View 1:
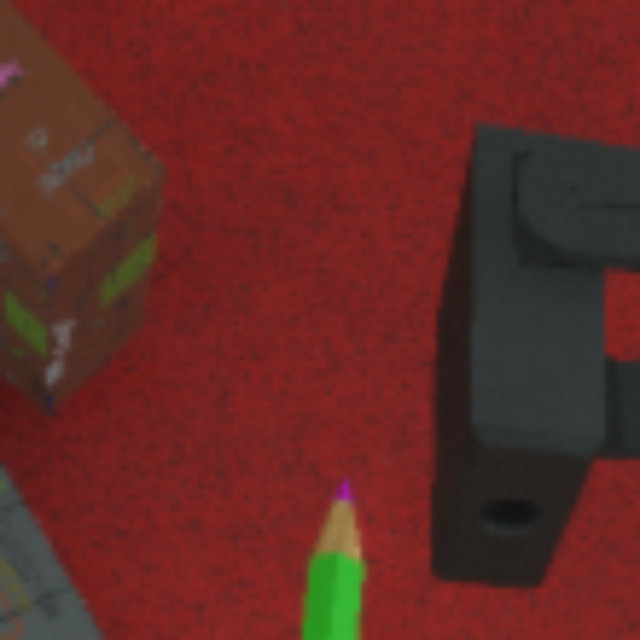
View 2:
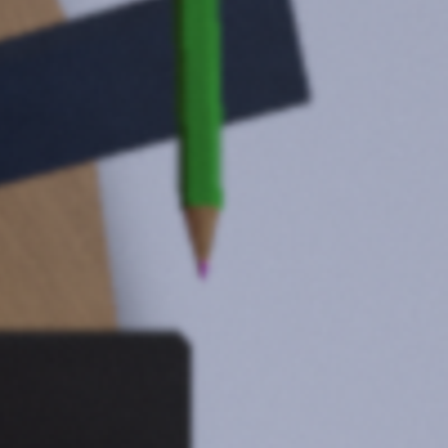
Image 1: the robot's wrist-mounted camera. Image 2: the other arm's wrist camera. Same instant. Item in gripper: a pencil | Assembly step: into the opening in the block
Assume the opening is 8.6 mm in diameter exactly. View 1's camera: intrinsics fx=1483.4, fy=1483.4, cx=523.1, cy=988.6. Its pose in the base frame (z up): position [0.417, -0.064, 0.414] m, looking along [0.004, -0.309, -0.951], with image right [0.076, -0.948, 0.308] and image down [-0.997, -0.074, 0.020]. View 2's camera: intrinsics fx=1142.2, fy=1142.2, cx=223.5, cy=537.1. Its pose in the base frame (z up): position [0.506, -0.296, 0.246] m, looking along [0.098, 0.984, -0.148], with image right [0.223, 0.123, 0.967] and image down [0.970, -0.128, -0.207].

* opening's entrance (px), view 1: [510, 517]
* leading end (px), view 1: [345, 482]
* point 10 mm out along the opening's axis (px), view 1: [509, 579]
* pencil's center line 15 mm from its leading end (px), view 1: [334, 589]
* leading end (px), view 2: [202, 279]
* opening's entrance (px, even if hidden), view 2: [60, 332]
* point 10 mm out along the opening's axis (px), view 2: [58, 264]
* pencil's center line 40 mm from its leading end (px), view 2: [196, 42]
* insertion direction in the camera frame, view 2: [0.01, 0.99, 0.13]
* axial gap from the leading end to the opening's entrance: 10 mm
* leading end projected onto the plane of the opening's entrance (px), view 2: [203, 338]
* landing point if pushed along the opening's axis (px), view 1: [348, 413]
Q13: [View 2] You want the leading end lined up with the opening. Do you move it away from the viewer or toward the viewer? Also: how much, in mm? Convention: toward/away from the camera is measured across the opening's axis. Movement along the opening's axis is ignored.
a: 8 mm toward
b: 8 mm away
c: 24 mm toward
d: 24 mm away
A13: c
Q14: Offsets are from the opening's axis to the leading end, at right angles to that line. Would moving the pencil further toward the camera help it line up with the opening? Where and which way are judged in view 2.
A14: Yes
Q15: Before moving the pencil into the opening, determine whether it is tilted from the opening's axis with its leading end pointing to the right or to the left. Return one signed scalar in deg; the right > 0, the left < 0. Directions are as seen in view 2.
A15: 1
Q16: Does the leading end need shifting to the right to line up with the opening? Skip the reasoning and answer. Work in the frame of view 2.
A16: no
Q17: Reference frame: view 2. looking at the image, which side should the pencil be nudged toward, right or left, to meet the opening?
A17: left
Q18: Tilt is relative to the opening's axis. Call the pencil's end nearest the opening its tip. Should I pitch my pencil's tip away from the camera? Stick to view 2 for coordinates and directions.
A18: Yes.
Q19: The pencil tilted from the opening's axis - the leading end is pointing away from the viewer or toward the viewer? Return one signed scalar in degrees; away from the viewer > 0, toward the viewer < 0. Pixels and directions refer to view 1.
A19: -1
